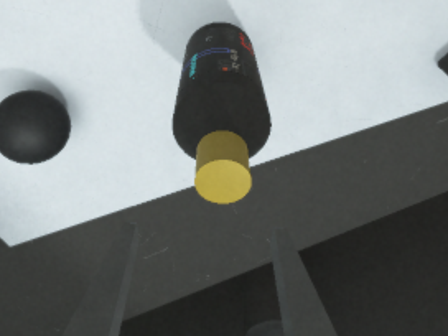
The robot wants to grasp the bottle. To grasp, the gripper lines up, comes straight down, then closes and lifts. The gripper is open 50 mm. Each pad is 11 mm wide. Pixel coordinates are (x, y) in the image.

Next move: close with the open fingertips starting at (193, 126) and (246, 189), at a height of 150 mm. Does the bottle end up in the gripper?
Yes.
